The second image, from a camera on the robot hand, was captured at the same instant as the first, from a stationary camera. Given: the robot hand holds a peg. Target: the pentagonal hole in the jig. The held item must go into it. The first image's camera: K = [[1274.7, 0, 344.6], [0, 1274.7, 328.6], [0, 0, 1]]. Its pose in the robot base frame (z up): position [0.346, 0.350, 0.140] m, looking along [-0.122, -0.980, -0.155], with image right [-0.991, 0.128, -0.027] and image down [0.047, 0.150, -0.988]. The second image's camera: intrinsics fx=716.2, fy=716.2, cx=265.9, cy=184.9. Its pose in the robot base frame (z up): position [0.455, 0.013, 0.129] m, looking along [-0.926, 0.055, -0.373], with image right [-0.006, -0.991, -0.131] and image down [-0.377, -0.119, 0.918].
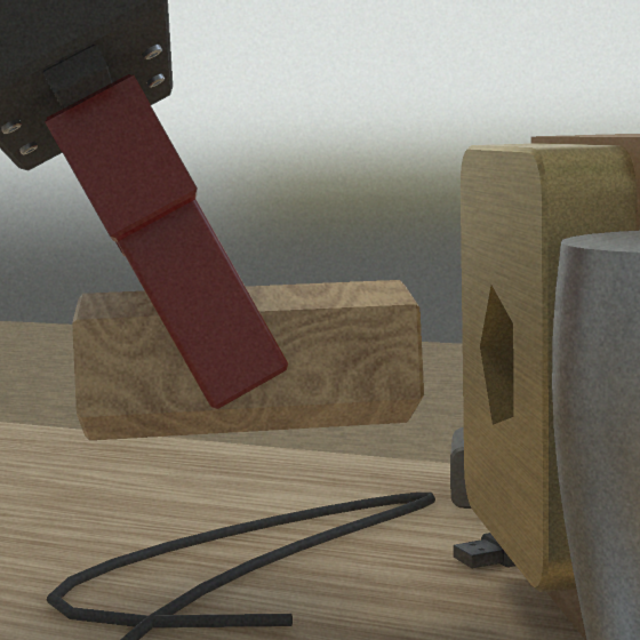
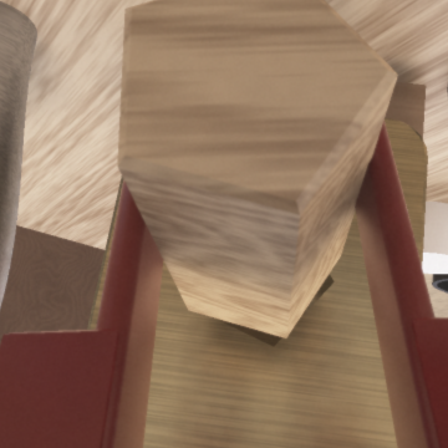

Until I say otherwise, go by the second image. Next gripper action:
Twist the peg 9 degrees clockwise, as seen from its tail end. Move the peg 3.3 mm up in the image. Then slide it straight in.
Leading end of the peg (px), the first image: (411, 351)
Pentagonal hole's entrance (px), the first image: (497, 359)
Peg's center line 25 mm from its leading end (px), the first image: (317, 355)
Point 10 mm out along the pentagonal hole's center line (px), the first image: (460, 360)
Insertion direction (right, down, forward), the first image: [0.99, -0.05, 0.12]
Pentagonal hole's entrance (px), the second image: (259, 272)
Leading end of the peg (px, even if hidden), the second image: (256, 260)
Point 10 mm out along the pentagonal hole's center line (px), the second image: (259, 262)
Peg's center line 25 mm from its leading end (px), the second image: (254, 226)
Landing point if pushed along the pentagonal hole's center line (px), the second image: (258, 284)
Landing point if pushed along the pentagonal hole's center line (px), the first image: (497, 346)
